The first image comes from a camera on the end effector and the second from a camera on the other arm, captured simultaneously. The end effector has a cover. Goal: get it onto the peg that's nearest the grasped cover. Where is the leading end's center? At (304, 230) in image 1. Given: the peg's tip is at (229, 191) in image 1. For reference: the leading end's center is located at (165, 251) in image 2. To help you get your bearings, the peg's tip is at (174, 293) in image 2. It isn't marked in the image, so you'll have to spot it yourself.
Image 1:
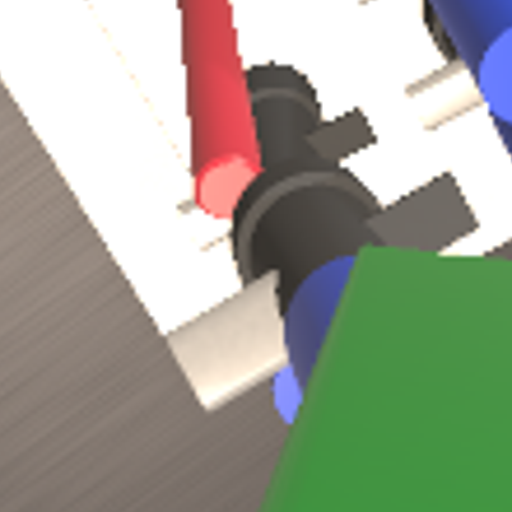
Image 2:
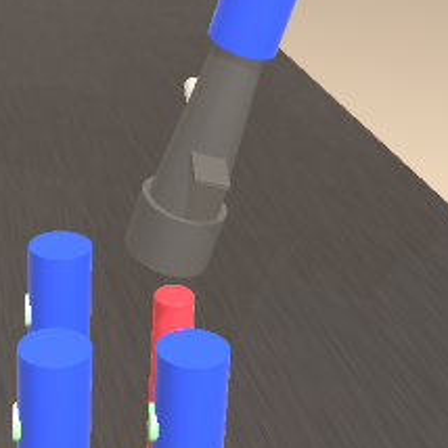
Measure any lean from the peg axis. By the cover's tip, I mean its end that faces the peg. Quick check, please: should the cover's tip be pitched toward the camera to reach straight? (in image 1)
Yes

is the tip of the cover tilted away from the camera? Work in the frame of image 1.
yes

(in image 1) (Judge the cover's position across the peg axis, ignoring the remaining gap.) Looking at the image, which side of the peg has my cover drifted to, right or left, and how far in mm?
Right, 6.1 mm

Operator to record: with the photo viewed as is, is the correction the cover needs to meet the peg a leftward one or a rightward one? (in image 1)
Leftward
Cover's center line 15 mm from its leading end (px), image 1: (323, 264)
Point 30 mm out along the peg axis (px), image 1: (251, 357)
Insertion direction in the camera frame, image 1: [-0.22, -0.26, 0.94]
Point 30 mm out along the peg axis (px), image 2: (183, 119)
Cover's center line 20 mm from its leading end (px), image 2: (205, 142)
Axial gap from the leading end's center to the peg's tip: 10.3 mm
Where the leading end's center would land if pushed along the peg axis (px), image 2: (162, 310)
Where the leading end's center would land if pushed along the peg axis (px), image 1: (293, 182)
